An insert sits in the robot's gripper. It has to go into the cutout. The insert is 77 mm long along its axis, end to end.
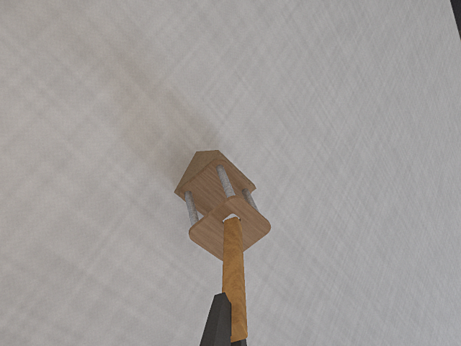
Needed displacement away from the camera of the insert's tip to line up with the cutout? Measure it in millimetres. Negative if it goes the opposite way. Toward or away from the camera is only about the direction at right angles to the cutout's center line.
-0.9
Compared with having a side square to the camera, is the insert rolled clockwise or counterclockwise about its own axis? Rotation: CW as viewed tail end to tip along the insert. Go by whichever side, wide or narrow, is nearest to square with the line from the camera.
Counterclockwise
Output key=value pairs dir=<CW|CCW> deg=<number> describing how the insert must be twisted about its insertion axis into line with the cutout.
dir=CCW deg=19
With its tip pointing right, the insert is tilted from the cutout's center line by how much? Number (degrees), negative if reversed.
+10
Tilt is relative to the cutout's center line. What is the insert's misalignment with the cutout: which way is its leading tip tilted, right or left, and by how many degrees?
Right, 10 degrees
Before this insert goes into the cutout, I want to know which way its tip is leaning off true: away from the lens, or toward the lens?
Away from the lens
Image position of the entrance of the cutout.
(231, 221)
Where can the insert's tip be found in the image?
(232, 224)
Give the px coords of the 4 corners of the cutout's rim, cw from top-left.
(220, 221), (232, 212), (242, 220), (230, 229)
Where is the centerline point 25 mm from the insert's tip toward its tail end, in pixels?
(233, 250)
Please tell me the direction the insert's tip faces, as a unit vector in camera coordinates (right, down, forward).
[0.00, -0.39, 0.92]
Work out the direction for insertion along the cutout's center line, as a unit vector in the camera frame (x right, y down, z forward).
[-0.24, -0.55, 0.80]
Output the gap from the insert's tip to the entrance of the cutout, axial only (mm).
1.7
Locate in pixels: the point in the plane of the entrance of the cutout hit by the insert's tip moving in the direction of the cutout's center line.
(232, 222)
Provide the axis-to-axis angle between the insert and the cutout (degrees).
18
